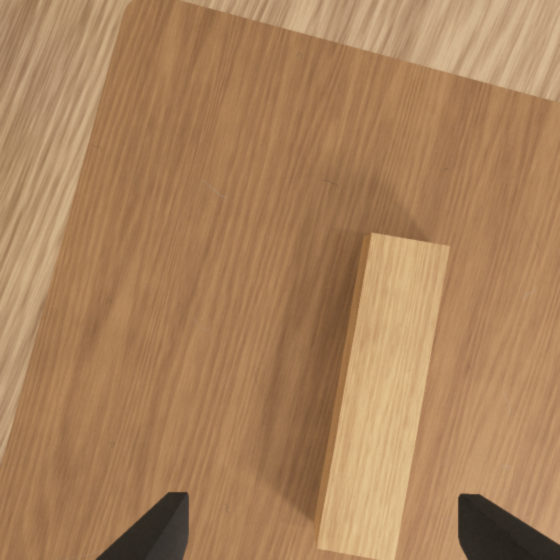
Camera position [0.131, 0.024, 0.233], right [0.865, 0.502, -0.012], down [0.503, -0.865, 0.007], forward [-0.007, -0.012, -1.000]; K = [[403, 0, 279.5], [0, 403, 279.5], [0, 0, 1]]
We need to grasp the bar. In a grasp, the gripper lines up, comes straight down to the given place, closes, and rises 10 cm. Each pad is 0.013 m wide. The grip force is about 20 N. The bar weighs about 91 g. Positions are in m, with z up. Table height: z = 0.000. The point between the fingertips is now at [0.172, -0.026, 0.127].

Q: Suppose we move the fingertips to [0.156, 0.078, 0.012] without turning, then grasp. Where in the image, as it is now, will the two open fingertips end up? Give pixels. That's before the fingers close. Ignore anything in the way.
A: [308, 213] and [438, 213]

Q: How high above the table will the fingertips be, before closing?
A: 0.012 m

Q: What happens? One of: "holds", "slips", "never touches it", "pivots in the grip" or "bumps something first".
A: never touches it
